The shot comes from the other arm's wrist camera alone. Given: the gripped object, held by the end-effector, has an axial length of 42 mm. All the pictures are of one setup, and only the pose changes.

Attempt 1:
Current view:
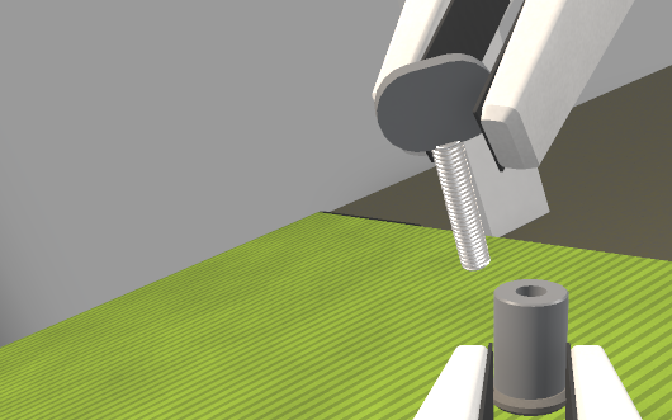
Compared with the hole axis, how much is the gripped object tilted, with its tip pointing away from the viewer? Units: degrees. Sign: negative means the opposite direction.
18.3
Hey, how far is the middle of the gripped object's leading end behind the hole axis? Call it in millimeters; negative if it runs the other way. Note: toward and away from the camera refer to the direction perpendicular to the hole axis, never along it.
-0.4
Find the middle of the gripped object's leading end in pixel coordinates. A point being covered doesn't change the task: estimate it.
[475, 262]
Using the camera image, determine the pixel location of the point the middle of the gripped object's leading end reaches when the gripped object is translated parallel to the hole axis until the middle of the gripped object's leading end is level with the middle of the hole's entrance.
[476, 291]
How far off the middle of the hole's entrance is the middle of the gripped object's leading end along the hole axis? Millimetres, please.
6.2 mm

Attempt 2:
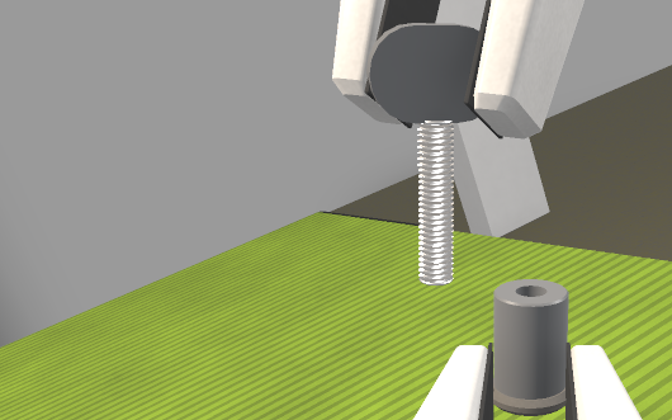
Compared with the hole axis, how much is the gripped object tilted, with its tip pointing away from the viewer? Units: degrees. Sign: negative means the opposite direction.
0.7
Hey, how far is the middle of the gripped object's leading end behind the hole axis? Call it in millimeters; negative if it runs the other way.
-22.1
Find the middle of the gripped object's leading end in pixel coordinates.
[436, 280]
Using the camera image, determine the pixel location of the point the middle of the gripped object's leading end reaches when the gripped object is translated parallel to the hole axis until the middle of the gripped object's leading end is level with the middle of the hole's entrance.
[437, 335]
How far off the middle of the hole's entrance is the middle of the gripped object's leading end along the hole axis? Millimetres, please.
10.4 mm

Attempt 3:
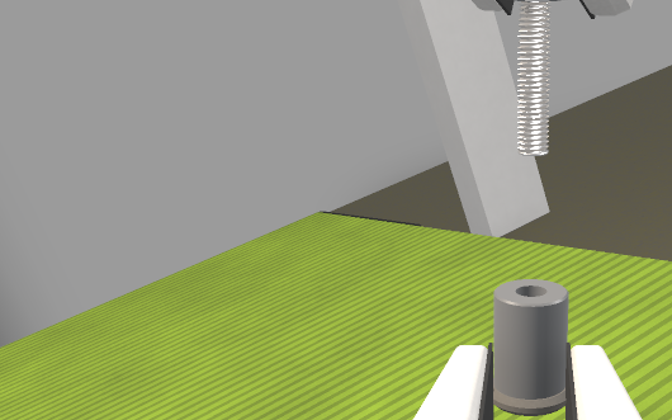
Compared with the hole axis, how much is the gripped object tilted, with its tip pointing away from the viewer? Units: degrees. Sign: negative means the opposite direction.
0.0
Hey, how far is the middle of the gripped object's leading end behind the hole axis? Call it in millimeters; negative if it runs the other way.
0.0
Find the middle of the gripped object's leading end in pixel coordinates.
[532, 153]
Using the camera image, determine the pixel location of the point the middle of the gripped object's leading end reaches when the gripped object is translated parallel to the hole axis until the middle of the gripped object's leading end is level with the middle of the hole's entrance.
[531, 291]
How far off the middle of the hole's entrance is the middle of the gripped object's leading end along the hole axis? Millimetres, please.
27.8 mm

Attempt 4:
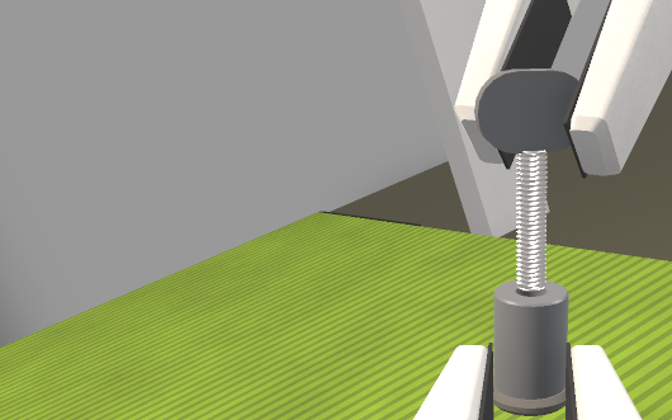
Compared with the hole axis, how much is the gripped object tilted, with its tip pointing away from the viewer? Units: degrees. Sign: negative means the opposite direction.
-0.1
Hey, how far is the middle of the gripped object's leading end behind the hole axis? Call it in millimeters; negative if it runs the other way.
0.0
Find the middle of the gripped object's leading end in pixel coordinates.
[531, 287]
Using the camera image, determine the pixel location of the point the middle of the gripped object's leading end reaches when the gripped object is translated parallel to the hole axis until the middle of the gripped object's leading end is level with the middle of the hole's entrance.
[531, 291]
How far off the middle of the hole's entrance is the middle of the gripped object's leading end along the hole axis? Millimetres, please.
0.9 mm

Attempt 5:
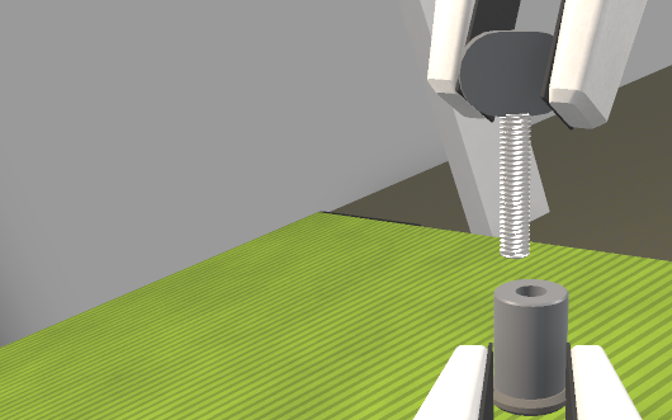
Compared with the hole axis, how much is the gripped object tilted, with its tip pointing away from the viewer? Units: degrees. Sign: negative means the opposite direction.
0.0
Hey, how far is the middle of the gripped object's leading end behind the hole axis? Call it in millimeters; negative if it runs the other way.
0.1
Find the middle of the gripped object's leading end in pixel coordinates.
[514, 254]
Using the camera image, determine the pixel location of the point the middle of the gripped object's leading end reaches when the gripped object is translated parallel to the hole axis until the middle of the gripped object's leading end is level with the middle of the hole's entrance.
[514, 290]
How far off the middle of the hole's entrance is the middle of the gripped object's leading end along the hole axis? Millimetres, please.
7.7 mm

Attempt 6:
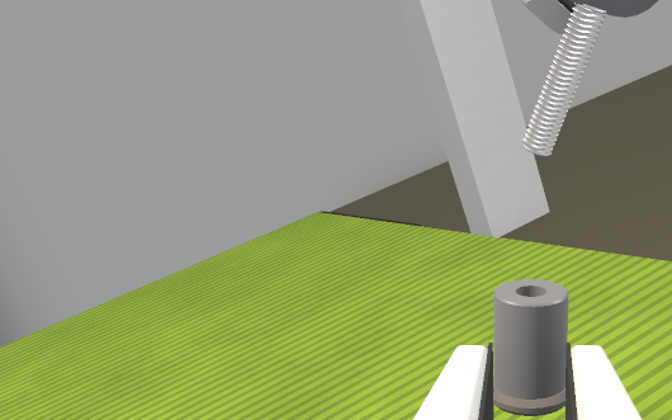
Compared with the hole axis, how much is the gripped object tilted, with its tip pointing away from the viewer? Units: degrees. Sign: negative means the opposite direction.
9.7
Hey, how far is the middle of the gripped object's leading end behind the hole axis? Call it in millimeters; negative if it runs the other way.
-3.3
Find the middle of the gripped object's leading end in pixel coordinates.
[535, 148]
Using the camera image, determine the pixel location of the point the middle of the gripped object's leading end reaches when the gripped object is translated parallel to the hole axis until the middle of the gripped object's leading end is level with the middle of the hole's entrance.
[533, 297]
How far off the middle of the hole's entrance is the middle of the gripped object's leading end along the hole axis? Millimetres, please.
29.3 mm

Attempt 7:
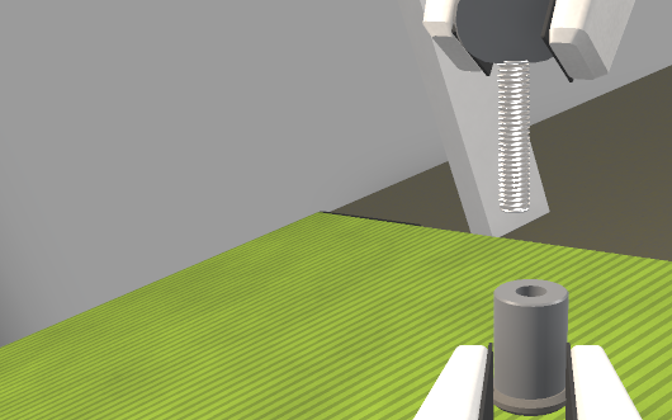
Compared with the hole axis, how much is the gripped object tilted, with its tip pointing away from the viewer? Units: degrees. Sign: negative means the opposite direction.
-0.2
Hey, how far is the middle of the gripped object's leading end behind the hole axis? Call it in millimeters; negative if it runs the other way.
-1.9
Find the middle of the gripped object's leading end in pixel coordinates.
[514, 209]
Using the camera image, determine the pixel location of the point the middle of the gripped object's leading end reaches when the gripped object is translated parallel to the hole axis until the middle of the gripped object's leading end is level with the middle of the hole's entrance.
[514, 294]
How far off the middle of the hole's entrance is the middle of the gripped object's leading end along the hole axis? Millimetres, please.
17.4 mm

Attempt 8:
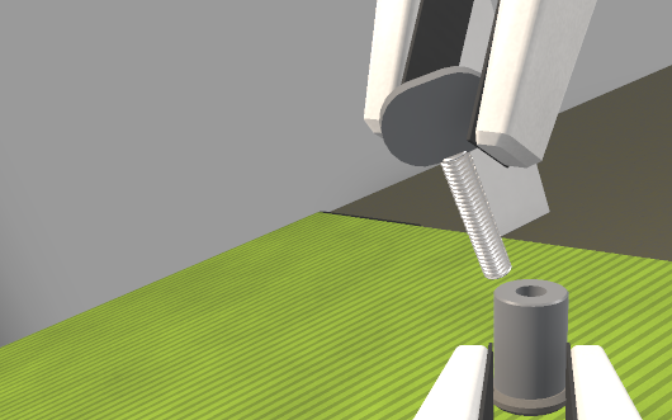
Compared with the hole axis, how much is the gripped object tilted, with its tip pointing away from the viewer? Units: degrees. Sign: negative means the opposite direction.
16.2
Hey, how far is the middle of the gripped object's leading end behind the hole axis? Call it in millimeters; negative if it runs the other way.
1.0
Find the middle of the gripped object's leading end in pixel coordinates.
[498, 270]
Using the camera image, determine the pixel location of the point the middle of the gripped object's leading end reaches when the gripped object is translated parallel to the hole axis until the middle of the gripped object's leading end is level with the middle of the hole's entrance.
[498, 289]
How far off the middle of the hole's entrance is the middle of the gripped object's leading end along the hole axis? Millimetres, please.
3.9 mm
